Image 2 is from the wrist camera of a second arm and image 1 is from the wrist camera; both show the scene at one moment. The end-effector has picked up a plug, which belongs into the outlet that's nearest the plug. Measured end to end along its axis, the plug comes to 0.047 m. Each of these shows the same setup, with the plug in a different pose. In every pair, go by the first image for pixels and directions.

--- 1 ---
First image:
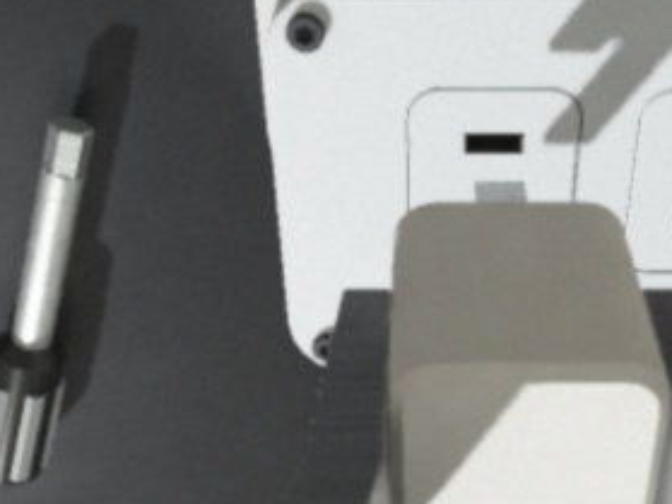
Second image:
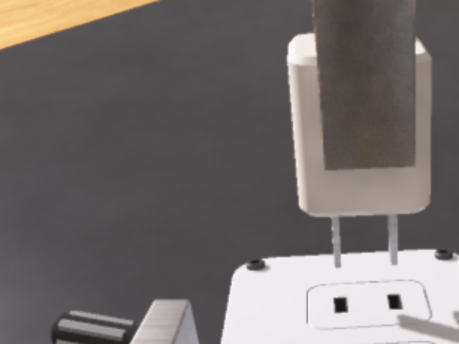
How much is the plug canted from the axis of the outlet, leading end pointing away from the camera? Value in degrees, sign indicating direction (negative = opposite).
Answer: 0
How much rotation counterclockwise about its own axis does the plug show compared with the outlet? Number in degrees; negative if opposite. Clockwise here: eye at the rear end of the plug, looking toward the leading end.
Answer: 0
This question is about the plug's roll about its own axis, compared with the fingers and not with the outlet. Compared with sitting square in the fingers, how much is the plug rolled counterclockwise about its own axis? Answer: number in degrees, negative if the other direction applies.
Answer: 0
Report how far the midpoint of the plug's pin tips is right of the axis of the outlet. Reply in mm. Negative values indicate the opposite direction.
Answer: 0.0
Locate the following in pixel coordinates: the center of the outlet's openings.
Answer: (492, 186)

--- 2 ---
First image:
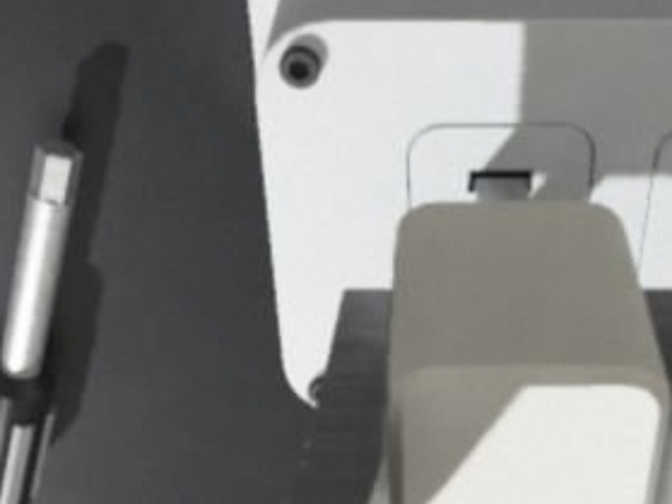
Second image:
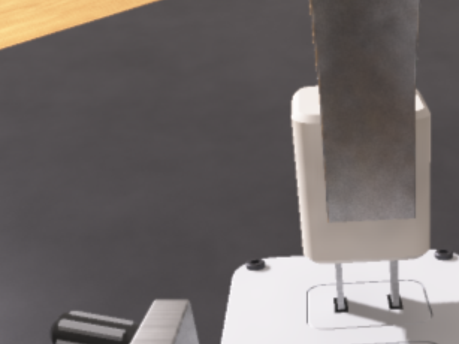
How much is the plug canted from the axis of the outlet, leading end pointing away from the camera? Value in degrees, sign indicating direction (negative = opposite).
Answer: 0
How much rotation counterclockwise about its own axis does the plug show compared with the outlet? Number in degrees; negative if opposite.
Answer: 0
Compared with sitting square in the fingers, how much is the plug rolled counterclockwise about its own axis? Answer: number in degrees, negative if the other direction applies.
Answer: 0
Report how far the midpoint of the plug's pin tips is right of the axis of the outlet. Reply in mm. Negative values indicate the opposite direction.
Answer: 0.0
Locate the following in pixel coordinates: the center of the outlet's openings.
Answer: (498, 225)

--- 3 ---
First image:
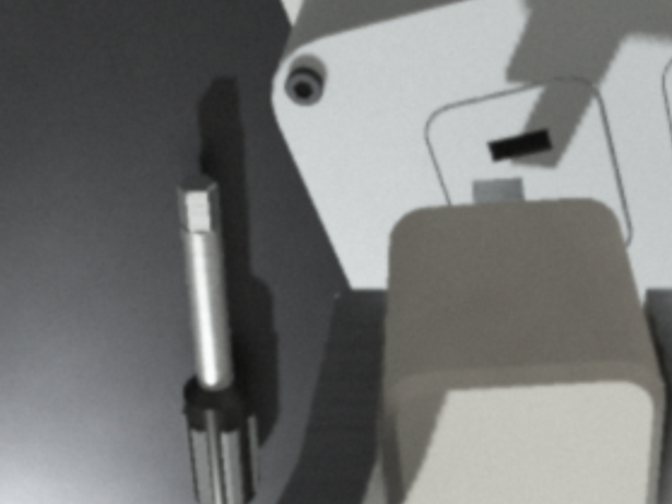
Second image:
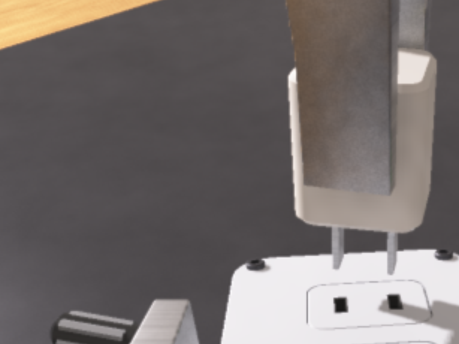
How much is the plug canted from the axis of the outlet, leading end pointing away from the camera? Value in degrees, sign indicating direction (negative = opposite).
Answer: 4
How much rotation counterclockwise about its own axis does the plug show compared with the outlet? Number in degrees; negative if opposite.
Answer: -13
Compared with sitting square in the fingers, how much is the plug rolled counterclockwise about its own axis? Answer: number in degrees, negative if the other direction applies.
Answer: 4
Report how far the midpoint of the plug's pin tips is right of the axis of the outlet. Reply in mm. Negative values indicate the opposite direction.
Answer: -4.2
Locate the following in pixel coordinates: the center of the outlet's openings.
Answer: (531, 186)
